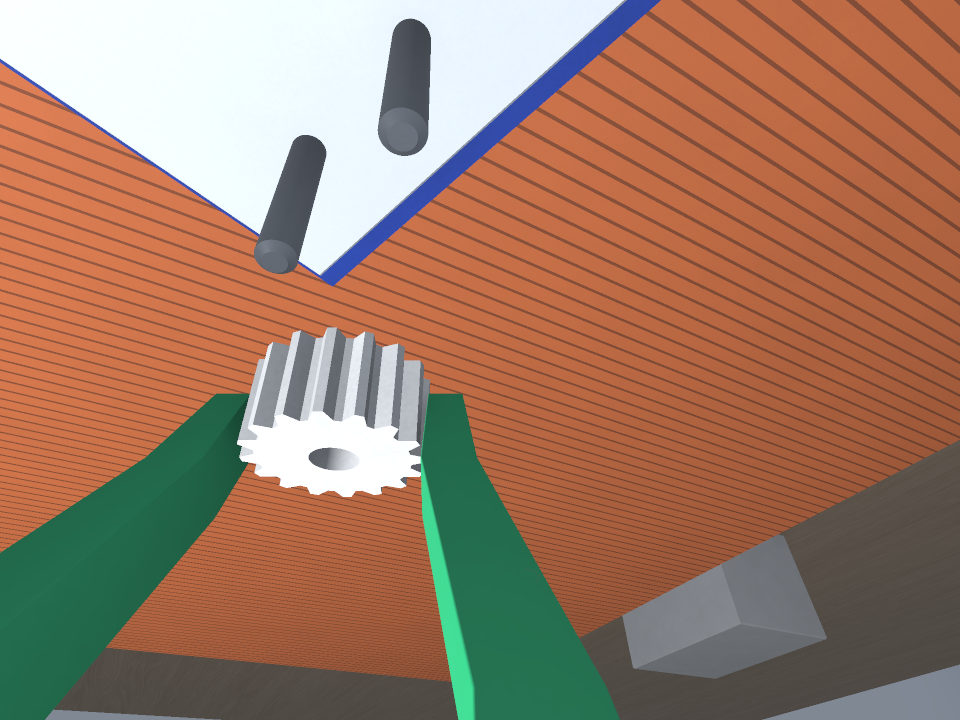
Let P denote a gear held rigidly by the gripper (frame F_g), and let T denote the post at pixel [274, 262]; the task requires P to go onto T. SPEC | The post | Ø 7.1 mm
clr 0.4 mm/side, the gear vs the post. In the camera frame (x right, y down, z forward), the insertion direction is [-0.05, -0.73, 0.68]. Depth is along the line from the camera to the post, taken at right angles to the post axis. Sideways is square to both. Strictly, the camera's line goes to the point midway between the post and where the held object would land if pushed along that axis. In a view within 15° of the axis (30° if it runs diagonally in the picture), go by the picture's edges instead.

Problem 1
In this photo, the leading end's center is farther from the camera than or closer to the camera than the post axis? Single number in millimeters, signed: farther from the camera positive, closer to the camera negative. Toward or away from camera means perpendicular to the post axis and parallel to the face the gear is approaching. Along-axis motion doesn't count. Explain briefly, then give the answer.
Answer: Leading end at [345, 381], post at [274, 262]
Gap along the axis ≈ 12.1 mm
Pushed straight on, it lands at [352, 332]
Its miss has a component of 50.1 px farther from the camera
Scale that way ≈ 4.16 px/mm
Offset = 50.1 / 4.16 = 12.0 mm
Answer: +12.0
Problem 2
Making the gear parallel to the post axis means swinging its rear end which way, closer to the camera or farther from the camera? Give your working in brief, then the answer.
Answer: If it were straight, the gear would be seen about 50° from end-on
It's seen about 56° from end-on
Its rear end leans 56 - 50 = 6° farther from the camera, so its leading end points closer to the camera
Answer: closer
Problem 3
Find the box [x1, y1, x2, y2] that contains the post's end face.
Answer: [260, 252, 287, 272]
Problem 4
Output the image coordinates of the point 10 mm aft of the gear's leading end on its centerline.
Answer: [338, 431]
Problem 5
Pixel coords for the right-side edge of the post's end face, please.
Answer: [287, 265]
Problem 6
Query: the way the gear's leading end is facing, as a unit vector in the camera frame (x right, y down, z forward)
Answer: [-0.02, -0.80, 0.59]
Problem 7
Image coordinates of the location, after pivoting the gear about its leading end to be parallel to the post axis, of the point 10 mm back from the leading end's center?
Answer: [338, 428]
